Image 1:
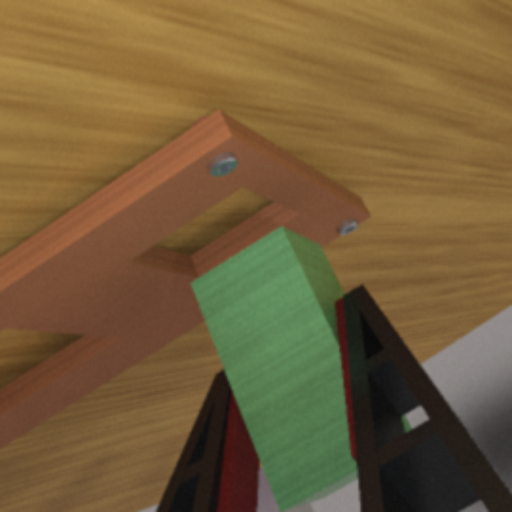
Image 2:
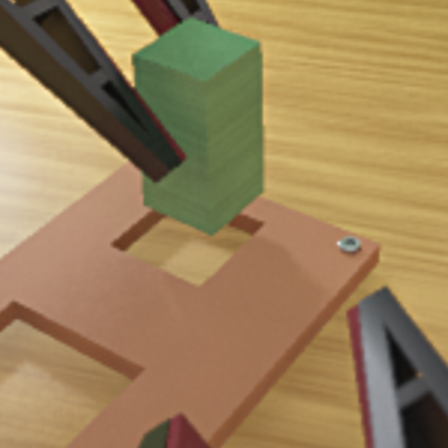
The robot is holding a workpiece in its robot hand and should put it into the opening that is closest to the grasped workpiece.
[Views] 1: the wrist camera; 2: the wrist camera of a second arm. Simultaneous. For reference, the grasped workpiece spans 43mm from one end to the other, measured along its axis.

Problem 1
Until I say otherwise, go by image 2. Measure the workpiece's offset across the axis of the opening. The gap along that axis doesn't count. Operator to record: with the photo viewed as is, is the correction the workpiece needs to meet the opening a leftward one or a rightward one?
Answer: Leftward
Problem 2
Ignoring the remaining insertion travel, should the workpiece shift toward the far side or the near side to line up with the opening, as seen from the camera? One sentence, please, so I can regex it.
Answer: It should shift toward the near side.
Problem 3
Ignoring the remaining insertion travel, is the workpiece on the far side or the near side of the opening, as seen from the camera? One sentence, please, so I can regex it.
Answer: It is on the far side.
